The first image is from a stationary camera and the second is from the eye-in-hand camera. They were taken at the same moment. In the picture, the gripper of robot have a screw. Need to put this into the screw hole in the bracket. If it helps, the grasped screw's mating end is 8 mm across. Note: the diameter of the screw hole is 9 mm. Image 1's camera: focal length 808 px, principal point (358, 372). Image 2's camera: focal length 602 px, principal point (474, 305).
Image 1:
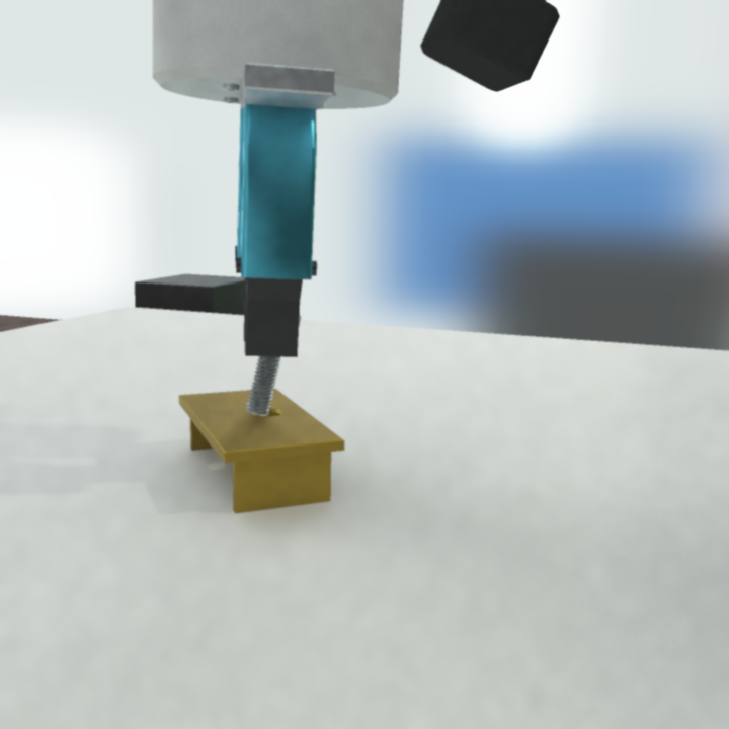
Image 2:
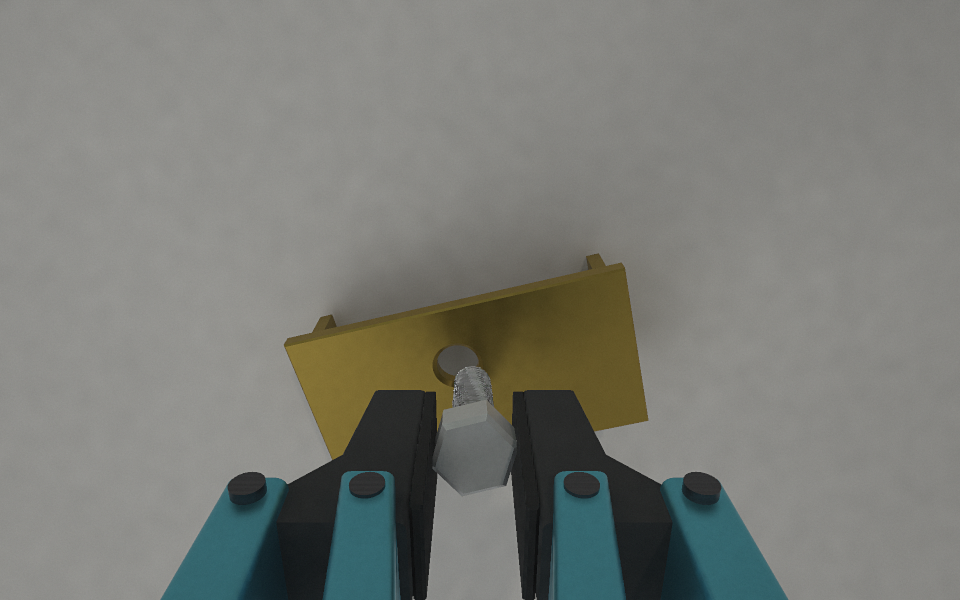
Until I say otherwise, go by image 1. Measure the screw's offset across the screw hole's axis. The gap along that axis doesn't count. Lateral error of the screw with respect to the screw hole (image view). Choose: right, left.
Left
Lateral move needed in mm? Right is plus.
4 mm
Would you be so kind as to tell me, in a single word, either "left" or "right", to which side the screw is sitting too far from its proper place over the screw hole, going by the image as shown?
left
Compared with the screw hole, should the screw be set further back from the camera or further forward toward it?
Further back
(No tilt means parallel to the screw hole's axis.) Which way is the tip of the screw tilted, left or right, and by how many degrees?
Left, 13 degrees
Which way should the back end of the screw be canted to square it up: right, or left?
It should be canted left.
